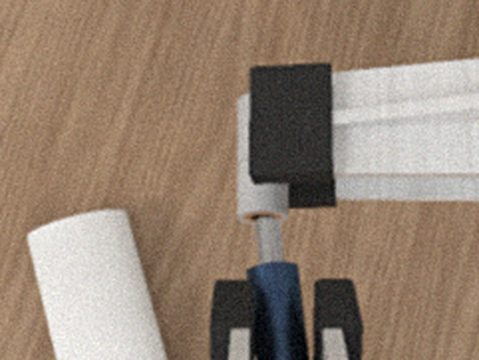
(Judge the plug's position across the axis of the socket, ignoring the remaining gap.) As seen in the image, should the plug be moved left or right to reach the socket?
Left

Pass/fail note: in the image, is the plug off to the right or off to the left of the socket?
Off to the right

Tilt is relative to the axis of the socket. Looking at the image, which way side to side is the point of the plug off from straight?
Left

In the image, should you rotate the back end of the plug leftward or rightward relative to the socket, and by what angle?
Leftward, 6°

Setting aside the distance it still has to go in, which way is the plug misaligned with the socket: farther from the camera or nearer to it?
Nearer

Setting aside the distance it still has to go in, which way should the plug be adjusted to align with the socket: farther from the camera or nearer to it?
Farther
